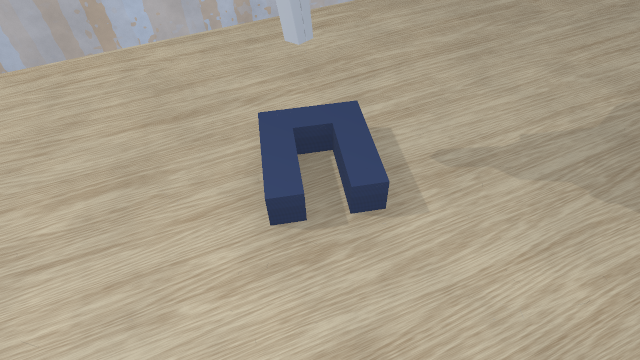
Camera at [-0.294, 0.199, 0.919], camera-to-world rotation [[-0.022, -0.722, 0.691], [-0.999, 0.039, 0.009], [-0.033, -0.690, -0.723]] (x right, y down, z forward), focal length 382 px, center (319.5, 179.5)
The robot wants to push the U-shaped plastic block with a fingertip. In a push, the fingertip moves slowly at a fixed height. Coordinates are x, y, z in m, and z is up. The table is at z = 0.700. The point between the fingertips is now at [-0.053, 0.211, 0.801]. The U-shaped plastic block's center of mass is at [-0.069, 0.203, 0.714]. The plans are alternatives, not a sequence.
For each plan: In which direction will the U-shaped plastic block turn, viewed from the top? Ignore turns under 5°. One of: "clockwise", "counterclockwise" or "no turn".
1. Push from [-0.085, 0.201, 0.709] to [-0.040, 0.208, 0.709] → no turn
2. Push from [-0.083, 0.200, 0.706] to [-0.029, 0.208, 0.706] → no turn
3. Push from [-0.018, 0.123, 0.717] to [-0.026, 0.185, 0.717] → counterclockwise
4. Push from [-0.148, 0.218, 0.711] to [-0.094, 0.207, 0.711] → no turn
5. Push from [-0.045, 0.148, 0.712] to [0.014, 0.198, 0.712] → counterclockwise
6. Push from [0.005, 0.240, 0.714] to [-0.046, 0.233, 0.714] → counterclockwise
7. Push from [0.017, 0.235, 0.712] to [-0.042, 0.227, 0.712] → counterclockwise
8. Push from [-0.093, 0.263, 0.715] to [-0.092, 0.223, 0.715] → counterclockwise
